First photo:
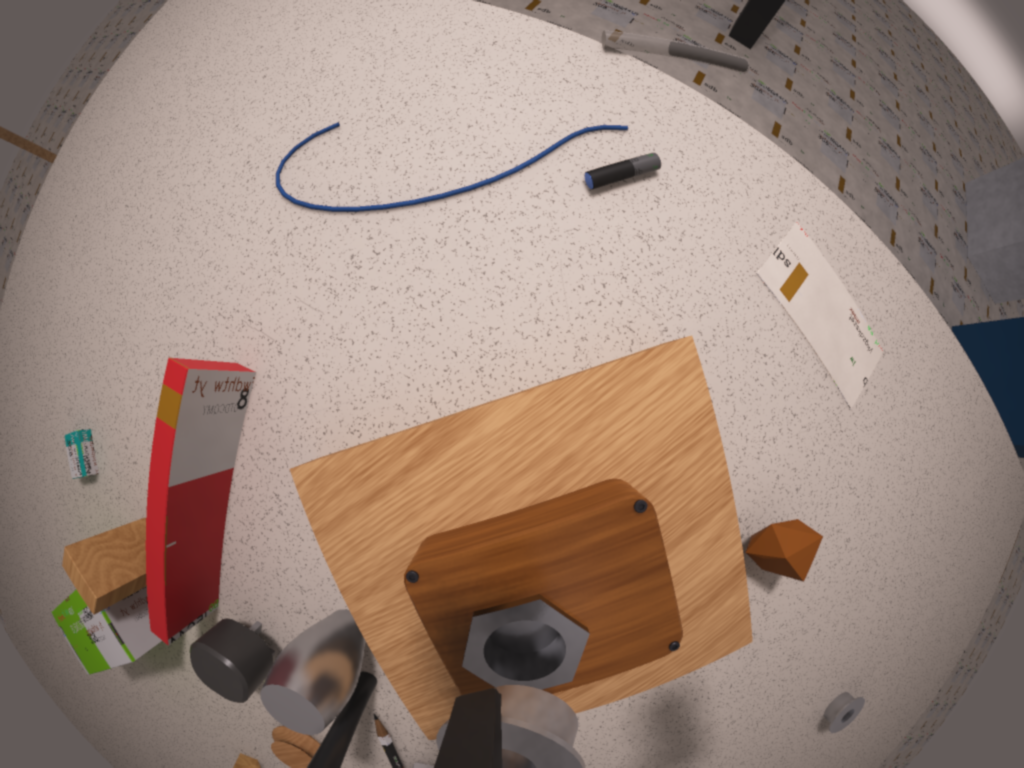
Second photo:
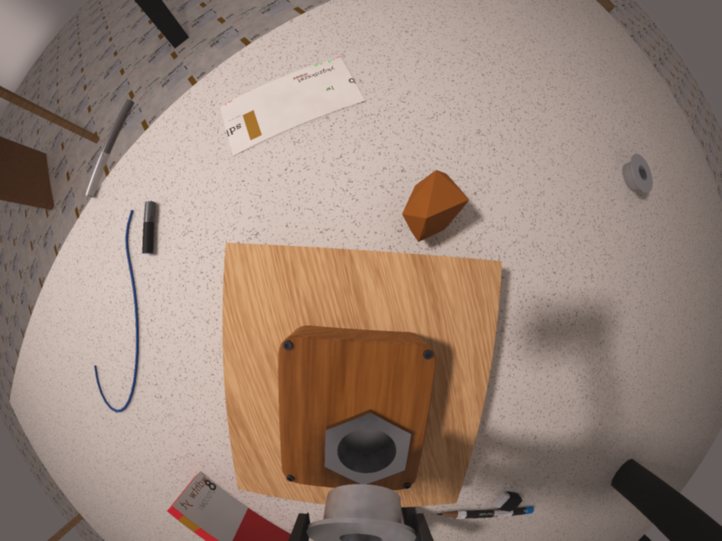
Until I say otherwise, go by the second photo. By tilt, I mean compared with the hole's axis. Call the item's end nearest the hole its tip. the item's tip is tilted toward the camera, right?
yes
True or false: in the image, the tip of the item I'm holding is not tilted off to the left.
True
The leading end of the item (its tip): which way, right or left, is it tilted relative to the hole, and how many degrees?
Right, 3.9°
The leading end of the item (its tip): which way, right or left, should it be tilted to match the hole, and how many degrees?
Left, 3.9°
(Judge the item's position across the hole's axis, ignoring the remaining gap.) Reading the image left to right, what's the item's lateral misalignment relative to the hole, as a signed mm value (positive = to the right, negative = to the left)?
-2.0 mm
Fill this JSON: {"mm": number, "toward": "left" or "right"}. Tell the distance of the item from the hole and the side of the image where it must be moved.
{"mm": 2.0, "toward": "right"}
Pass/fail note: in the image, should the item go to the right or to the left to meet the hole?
To the right
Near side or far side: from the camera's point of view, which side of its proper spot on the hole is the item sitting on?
Near side
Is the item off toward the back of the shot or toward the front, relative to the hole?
Toward the front
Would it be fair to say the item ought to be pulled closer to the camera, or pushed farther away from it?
pushed
